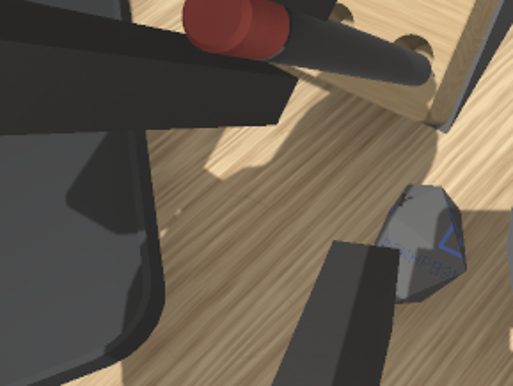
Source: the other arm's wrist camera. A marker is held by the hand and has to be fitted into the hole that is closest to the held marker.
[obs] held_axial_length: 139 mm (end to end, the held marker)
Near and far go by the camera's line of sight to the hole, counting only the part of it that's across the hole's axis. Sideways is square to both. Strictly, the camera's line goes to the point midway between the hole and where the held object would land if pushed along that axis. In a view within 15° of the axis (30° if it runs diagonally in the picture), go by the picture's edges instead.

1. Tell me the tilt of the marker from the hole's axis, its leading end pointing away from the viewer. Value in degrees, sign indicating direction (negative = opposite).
+4

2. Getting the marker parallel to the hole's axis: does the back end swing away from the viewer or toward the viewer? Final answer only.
away

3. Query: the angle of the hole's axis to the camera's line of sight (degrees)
20

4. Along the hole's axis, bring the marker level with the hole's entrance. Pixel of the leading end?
[433, 74]

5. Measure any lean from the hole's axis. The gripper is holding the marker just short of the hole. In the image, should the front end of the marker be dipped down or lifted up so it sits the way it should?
down

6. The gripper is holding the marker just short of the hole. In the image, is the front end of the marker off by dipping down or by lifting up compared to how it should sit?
up

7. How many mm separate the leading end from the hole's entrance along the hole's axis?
0.2 mm

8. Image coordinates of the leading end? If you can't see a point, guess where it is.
[433, 74]

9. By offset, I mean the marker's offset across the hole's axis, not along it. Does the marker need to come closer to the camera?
No.

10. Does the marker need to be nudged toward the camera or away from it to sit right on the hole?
Away from it

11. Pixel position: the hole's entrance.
[409, 58]

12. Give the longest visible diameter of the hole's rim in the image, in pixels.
49

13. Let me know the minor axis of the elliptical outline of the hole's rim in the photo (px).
46

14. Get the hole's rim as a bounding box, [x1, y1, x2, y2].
[386, 34, 433, 83]
